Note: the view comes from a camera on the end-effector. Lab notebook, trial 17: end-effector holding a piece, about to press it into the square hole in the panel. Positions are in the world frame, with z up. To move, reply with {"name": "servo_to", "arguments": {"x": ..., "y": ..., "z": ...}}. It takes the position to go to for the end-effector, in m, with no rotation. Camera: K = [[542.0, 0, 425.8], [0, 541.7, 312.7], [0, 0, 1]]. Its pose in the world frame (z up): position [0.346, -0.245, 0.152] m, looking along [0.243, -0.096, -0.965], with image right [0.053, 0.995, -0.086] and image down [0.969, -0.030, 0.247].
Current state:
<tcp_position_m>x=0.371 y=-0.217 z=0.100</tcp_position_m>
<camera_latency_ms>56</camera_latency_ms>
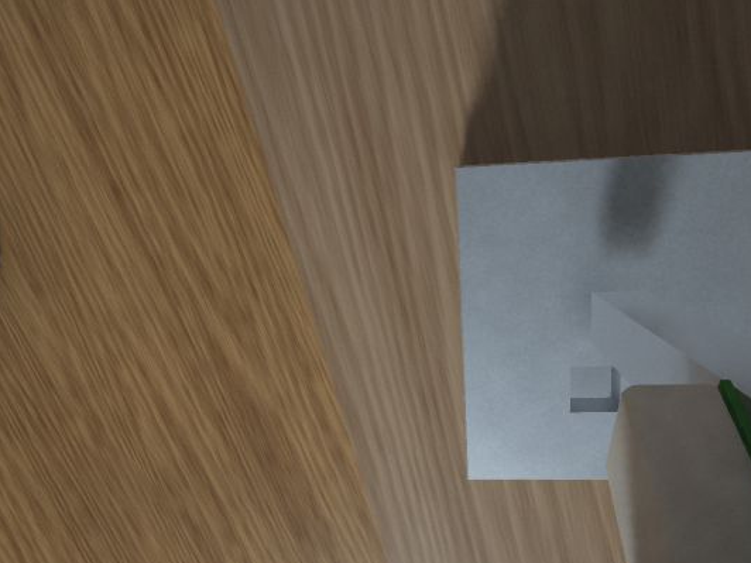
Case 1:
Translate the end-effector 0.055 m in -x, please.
{"name": "servo_to", "arguments": {"x": 0.316, "y": -0.217, "z": 0.100}}
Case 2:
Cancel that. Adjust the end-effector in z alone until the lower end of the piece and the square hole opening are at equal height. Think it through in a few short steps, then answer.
Now at x=0.371 y=-0.217 z=0.100
Move by x=0.000 y=0.000 z=-0.008
x: 0.371 + 0.000 = 0.371
y: -0.217 + 0.000 = -0.217
z: 0.100 - 0.008 = 0.092
Answer: {"name": "servo_to", "arguments": {"x": 0.371, "y": -0.217, "z": 0.092}}
